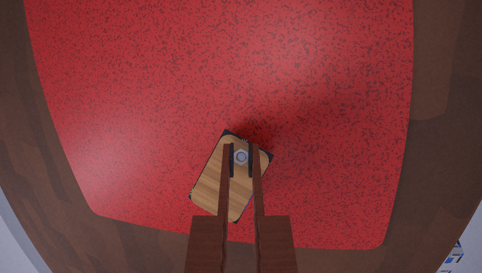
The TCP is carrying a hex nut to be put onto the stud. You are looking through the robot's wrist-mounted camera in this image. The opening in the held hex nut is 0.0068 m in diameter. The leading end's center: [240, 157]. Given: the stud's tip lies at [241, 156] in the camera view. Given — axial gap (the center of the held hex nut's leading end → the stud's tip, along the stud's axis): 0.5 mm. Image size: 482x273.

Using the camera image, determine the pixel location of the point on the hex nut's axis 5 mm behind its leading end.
[241, 157]

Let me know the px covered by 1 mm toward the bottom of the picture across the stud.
1.5

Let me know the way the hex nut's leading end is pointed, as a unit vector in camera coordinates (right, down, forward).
[-0.01, 0.14, 0.99]

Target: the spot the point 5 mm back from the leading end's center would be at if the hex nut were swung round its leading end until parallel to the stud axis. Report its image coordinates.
[240, 157]

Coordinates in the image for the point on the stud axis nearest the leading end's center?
[241, 156]

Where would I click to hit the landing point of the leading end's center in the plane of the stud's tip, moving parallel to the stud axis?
[240, 157]

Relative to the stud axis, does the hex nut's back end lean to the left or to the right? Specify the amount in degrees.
Can't tell exactly from this view: probably between 6 degrees left and 26 degrees right. I'd look again from closer, or from another side.

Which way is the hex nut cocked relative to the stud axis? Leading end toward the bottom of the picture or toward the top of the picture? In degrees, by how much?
Can't tell exactly from this view: somewhere between 8 degrees up and 23 degrees down. I'd look again from closer, or from another side.

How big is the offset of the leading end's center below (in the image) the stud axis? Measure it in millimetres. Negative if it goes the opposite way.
0.8

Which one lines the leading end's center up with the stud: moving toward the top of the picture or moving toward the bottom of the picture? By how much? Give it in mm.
0.8 mm up
